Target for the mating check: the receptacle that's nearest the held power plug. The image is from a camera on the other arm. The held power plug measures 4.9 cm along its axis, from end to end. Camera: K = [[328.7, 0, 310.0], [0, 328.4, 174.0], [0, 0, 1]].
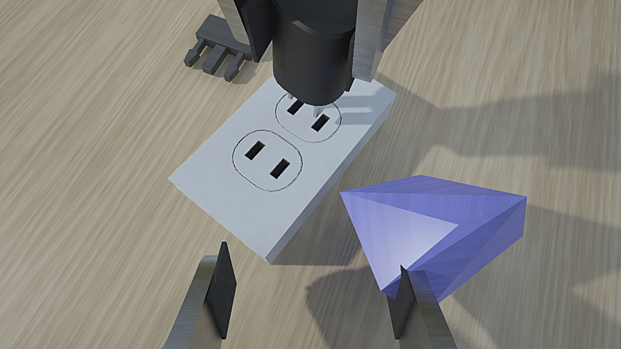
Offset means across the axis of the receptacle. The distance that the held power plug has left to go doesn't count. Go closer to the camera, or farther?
Closer.
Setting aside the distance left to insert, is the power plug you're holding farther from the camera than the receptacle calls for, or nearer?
Farther
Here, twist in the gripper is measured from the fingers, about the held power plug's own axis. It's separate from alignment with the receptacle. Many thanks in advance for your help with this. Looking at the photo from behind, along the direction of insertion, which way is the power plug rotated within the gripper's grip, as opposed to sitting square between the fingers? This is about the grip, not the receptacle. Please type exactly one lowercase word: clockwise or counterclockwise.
clockwise
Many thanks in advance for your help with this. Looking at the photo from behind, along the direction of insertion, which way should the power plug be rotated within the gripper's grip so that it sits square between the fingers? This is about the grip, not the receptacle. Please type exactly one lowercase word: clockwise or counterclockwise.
counterclockwise
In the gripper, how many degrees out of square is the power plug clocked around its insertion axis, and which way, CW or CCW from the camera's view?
16° CW
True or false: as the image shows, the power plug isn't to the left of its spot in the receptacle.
False
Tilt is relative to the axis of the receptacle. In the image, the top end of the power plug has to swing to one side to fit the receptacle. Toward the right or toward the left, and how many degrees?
Toward the left, 4°
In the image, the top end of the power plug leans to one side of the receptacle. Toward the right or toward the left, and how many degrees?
Toward the right, 4°
